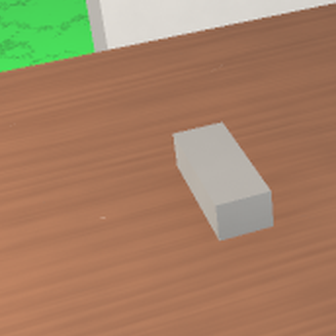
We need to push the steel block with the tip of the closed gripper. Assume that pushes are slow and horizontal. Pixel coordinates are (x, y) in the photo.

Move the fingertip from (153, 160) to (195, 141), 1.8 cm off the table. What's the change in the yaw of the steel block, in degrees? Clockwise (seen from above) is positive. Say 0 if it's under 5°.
20

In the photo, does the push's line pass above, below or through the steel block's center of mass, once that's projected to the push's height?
Above it

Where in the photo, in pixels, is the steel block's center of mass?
(221, 177)

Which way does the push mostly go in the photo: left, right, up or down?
right
